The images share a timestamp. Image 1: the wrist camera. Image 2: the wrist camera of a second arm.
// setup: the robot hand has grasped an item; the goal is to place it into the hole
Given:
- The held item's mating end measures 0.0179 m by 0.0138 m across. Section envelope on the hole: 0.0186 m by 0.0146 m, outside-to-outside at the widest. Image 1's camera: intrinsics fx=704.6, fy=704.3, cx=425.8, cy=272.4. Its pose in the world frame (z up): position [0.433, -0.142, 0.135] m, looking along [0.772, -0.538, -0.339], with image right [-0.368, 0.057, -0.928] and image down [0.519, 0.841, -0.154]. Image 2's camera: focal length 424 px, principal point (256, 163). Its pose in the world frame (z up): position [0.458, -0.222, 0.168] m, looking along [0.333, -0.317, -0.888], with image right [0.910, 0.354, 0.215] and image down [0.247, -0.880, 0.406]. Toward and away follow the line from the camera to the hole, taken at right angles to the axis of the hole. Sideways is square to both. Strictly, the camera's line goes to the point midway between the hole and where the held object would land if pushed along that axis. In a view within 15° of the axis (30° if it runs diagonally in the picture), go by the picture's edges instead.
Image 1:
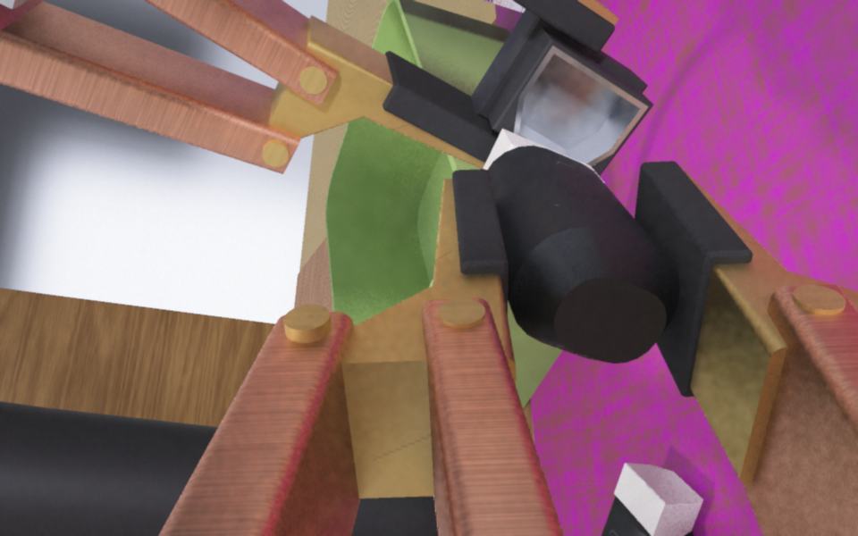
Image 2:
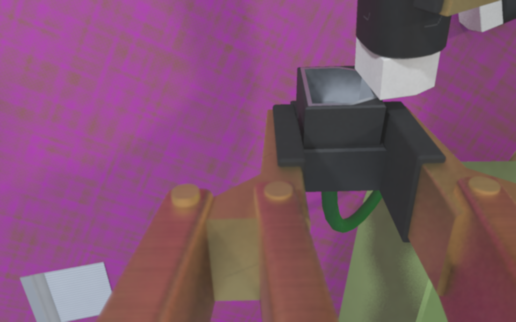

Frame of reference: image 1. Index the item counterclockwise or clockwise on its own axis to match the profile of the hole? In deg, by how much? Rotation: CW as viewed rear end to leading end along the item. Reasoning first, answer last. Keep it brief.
Across its leading end, its midline runs from (512, 213) to (546, 147)
Matched to the hole, that would run from (508, 211) to (550, 149)
So it's rolled about 7° counterclockwise
Final answer: Clockwise, 7°

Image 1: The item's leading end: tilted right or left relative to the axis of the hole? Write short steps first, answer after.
Leading end at (529, 180)
30 mm back along its center line: (569, 251)
If it were straight, that would be at (558, 259)
The difference has a component of 13.3 px right
At about 7.0 px/mm, that's 13.3 / 7.0 = 1.9 mm
Its rear end leans asin(1.9 / 30) = 4° that way, so its leading end points left
Final answer: Left

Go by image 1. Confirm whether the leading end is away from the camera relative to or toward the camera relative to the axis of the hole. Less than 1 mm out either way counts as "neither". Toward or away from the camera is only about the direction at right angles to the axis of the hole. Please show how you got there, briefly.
Image 1: leading end at (529, 180), hole at (572, 117)
Image 2: leading end at (394, 80), hole at (337, 84)
Let g be the gap along the axis, d the offset away from image 1's camera, and s the offset to the right in image 1
s ≈ -11.8 mm
In image 1 it looks 5.0 mm out along the axis: 0.36 g + 0.93 d + 0.12 s = 5.0
In image 2 it looks 1.8 mm out along the axis: 0.9 g + 0.42 d + 0.14 s = 1.8
Solving: g = 0.8 mm, d = 6.6 mm
Final answer: Away

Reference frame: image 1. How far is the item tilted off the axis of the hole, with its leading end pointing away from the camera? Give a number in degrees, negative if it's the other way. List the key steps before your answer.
If it were straight, the item would be seen about 24° from end-on
It's seen about 23° from end-on
Its rear end leans 24 - 23 = 1° toward the camera, so its leading end points away from the camera
Final answer: 1
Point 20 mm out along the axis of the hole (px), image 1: (599, 157)
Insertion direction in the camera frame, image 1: [-0.02, -0.49, 0.87]
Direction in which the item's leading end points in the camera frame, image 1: [-0.07, -0.45, 0.89]
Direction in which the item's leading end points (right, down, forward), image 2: [0.09, 0.81, 0.58]
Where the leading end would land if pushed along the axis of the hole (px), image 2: (393, 83)
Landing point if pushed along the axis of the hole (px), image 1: (528, 179)
